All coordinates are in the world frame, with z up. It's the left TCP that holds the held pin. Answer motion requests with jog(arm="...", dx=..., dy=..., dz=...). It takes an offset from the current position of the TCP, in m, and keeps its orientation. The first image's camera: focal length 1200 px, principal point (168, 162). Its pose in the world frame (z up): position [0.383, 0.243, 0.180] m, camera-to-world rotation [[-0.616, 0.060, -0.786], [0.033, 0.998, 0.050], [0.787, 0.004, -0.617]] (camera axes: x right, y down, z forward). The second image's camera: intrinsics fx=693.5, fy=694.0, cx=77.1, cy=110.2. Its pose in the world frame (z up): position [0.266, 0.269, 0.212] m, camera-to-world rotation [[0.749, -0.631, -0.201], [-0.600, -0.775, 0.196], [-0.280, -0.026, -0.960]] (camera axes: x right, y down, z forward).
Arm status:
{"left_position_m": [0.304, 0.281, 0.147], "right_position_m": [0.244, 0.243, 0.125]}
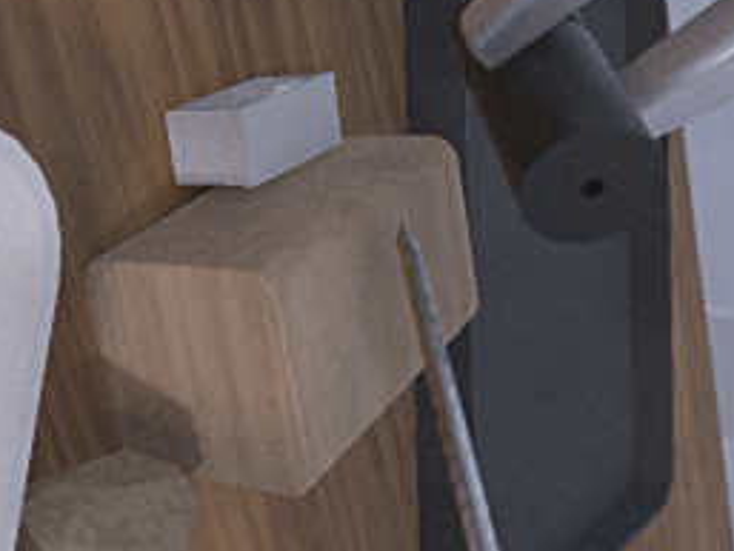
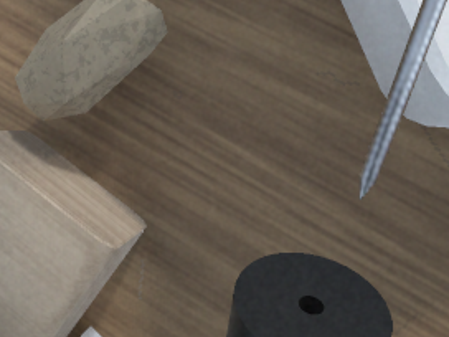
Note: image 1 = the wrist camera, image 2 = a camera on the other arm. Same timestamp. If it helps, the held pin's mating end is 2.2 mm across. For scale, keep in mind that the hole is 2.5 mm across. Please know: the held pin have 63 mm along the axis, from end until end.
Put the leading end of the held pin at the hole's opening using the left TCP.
jog(arm="left", dx=-0.011, dy=-0.003, dz=0.017)
